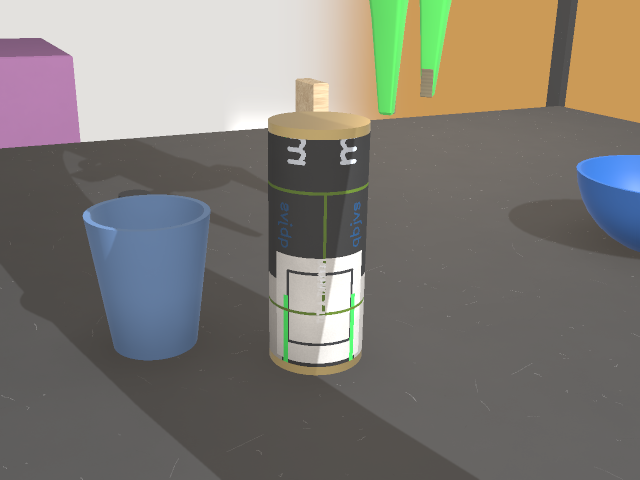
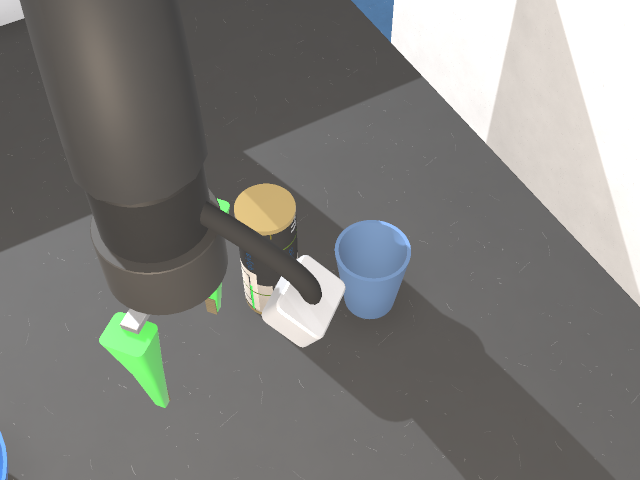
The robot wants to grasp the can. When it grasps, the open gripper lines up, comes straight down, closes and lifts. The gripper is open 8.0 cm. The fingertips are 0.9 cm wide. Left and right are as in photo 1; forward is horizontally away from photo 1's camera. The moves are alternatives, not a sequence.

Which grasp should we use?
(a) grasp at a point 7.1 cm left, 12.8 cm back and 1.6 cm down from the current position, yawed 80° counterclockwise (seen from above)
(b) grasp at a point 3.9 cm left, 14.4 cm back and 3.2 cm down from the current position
(a)

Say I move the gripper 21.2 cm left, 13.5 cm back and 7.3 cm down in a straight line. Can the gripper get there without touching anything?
No.

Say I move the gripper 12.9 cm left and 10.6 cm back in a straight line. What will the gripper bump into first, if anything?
Nothing

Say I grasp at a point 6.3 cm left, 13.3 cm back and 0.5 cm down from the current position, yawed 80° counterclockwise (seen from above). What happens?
It's held firmly, and lifts cleanly.

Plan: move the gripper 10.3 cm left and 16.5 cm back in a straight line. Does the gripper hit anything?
Yes

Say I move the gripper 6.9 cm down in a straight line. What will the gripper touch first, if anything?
Nothing

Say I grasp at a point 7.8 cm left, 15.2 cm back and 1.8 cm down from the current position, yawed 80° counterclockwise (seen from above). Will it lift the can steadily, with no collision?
No

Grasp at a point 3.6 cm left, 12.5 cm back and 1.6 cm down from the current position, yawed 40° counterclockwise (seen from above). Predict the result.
It slips out as the fingers close.

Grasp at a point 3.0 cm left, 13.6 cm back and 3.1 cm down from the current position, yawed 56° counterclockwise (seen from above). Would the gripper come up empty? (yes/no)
yes

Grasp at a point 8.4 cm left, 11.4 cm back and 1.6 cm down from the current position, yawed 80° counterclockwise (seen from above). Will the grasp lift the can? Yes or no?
No
